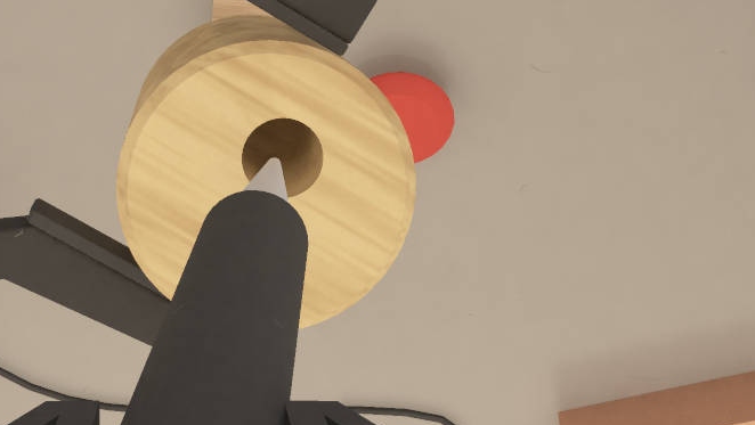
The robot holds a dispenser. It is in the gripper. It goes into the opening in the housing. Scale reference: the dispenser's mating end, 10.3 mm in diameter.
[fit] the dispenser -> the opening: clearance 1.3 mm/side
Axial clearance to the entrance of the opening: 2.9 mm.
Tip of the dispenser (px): (274, 163)
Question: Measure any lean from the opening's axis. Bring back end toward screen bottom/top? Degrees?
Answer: Toward screen top, 3°
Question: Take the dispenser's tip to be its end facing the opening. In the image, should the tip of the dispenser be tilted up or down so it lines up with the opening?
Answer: down
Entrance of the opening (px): (282, 158)
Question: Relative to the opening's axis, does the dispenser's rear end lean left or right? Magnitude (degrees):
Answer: Left, 7 degrees
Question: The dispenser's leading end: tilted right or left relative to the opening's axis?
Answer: Right
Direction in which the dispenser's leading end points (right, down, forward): [0.13, -0.27, 0.95]
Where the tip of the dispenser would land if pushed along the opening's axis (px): (272, 160)
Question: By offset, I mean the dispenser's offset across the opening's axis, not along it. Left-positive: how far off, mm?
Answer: 1.5 mm
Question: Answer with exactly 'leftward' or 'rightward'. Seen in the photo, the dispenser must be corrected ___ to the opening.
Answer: rightward
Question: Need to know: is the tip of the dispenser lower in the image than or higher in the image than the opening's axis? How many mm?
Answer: Lower, 0.3 mm
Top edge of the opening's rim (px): (283, 118)
